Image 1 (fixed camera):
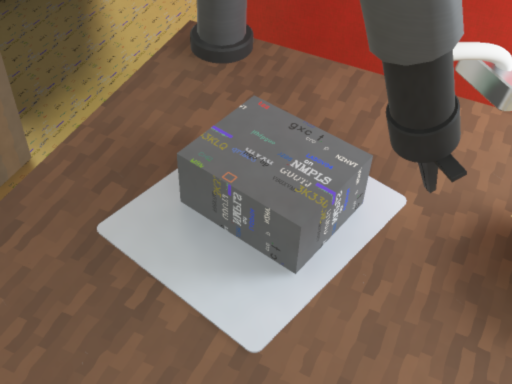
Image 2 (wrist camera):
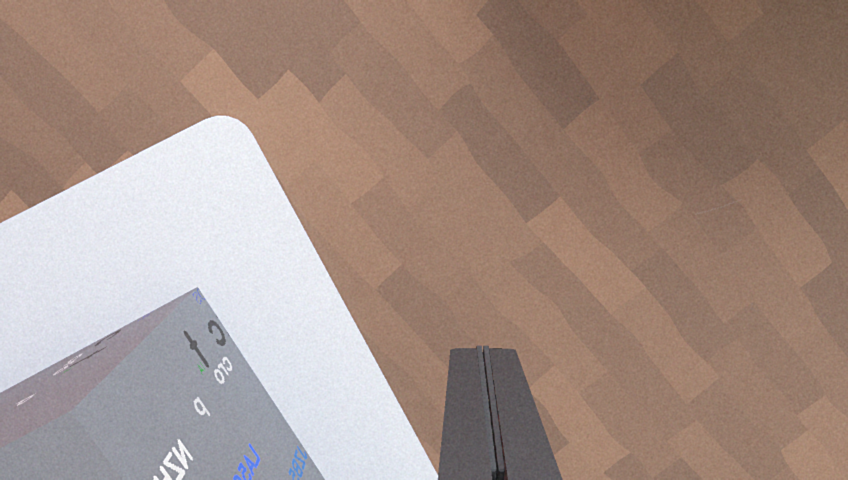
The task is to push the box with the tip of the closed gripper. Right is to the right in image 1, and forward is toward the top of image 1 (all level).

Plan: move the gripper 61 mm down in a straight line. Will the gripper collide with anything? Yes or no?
No
